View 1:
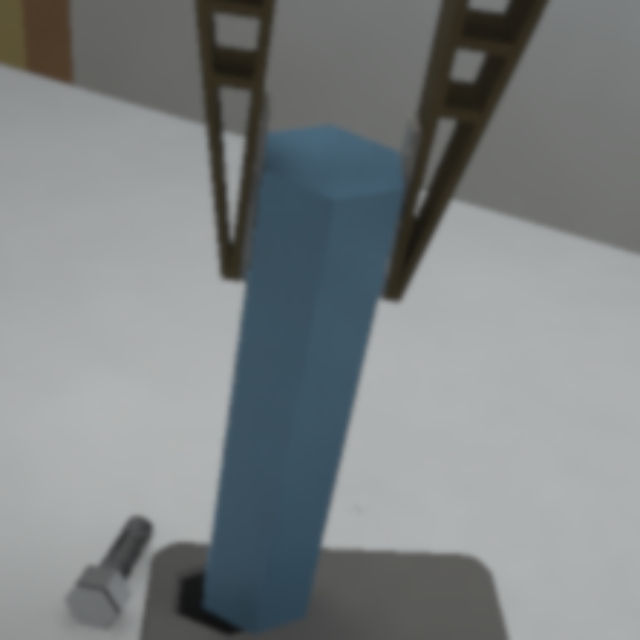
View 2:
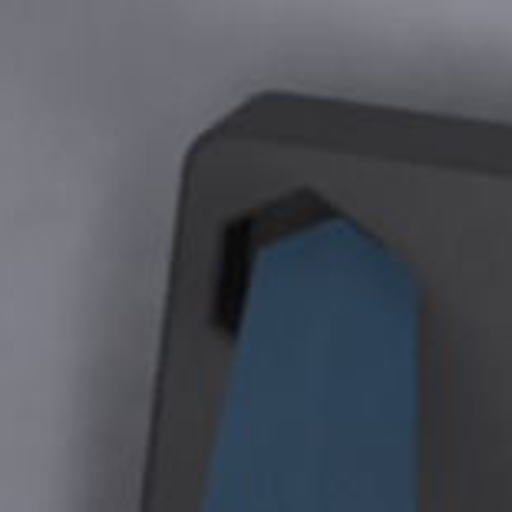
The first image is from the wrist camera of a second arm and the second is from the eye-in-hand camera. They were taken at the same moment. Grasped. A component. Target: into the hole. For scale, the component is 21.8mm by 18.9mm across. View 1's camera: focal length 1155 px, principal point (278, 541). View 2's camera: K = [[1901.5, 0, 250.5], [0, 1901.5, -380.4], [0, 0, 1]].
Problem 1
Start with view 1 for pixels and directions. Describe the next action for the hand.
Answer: Tilt the component's tail end 5° left and 9° away from the camera, pivoting on its tip. Shift the component 4.6 mm left and 0.9 mm away from the camera. Then push it straight in.
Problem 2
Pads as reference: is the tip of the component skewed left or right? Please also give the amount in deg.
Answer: 0°
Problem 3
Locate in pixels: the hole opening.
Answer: (230, 594)
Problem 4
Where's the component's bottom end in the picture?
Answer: (255, 590)
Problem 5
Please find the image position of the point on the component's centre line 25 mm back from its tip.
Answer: (273, 492)
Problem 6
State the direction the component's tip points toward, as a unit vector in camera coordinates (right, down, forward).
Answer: [-0.14, 0.71, 0.69]
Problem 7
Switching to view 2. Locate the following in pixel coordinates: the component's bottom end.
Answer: (330, 304)
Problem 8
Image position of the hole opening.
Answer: (296, 287)
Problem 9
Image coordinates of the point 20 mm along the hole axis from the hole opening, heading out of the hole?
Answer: (273, 324)
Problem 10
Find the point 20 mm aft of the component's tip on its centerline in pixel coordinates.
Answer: (323, 375)
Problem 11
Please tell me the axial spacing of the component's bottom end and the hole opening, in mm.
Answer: 1.9
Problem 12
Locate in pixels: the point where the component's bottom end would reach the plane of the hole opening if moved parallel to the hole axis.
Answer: (332, 301)
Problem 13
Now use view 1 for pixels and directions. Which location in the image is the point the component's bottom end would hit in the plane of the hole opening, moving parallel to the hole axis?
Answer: (254, 598)
